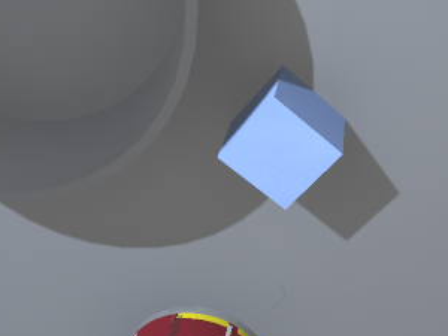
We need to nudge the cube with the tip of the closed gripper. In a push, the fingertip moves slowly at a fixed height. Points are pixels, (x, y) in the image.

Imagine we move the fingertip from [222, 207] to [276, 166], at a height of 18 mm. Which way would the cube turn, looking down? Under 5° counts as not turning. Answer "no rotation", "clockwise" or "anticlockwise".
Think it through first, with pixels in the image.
In the image, it goes mostly right.
The center of mass is at [284, 136]. Projected to the push's height, it's at [283, 140].
The push's line passes below the center of mass.
Pushing right, below the center of mass, turns it counterclockwise.
Answer: anticlockwise
